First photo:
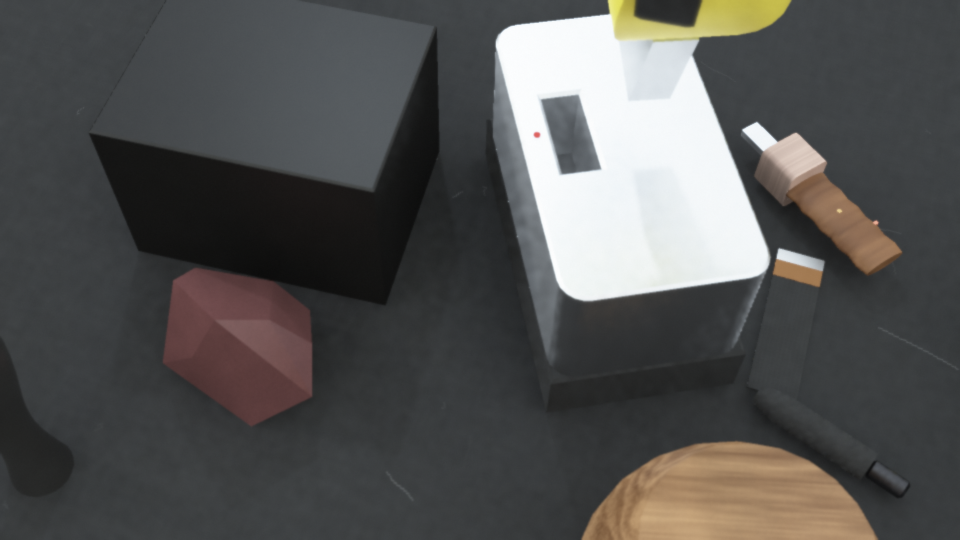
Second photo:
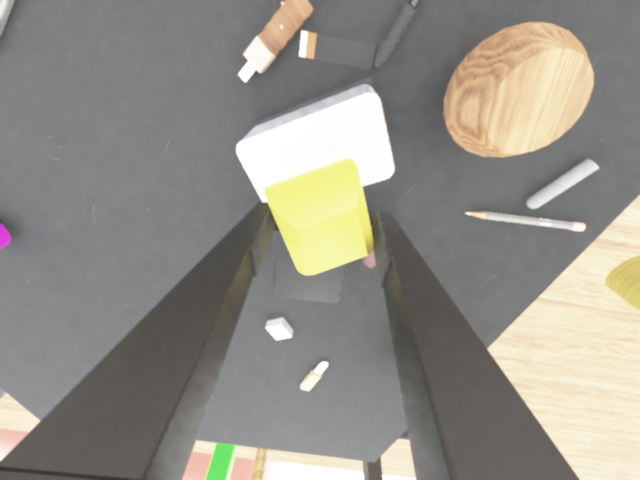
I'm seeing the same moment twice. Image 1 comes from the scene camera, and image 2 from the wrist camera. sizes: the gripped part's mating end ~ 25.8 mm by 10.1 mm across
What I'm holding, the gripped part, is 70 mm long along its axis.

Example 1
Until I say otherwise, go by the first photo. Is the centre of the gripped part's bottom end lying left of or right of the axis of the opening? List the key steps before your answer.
Tip at (640, 54), opening at (571, 130)
Gap along the axis ≈ 26.4 mm
Pushed straight in, it lands at (626, 127)
Its miss has a component of 54.3 px right
Scale that way ≈ 3.84 px/mm
Offset = 54.3 / 3.84 = 14.1 mm
Answer: Right
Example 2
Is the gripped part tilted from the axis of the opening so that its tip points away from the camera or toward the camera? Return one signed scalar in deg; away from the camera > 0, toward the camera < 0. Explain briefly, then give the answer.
Tip at (640, 54)
10 mm back along its center line: (649, 33)
If it were straight, that would be at (646, 24)
The difference has a component of 7.4 px toward the camera
At about 3.01 px/mm, that's 7.4 / 3.01 = 2.5 mm
Its back end leans asin(2.5 / 10) = 14° that way, so its tip points away from the camera
Answer: 14
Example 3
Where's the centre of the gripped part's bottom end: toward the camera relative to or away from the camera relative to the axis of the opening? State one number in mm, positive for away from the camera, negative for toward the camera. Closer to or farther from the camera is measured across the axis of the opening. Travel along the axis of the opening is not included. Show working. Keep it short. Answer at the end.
The first photo: tip at (640, 54), opening at (571, 130)
The second photo: tip at (304, 178), opening at (315, 182)
Let g be the gap along the axis, d the offset away from the first photo's camera, and s the offset to the right in the first photo
s ≈ 14.1 mm
In the first photo it looks 20.0 mm out along the axis: 0.66 g + 0.75 d - 0.03 s = 20.0
In the second photo it looks -6.2 mm across the axis (right is positive): -0.99 d - 0.16 s = -6.2
Solving: g = 26.4 mm, d = 4.0 mm
Answer: 4.0
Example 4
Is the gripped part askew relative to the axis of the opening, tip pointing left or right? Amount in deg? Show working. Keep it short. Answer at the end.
Tip at (640, 54)
10 mm back along its center line: (649, 33)
If it were straight, that would be at (646, 24)
The difference has a component of 4.2 px right
At about 4.3 px/mm, that's 4.2 / 4.3 = 1.0 mm
Its back end leans asin(1.0 / 10) = 6° that way, so its tip points left
Answer: Left, 6°
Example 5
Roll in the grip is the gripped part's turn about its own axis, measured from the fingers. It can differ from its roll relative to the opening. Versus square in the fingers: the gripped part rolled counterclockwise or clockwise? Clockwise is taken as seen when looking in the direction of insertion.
Counterclockwise
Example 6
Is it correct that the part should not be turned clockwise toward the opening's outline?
Yes
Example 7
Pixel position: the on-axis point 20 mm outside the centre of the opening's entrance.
(577, 76)
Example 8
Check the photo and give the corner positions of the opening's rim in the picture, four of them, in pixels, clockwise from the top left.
(540, 96), (579, 91), (602, 166), (562, 172)
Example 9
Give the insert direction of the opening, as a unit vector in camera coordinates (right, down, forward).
[-0.02, 0.55, 0.84]
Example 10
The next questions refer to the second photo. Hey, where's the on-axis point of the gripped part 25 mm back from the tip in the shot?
(311, 194)
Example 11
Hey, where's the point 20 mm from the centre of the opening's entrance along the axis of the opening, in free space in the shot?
(312, 196)
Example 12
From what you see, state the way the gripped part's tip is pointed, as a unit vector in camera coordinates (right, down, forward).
[-0.19, -0.51, 0.84]
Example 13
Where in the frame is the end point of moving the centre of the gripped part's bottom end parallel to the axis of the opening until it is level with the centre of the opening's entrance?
(308, 161)
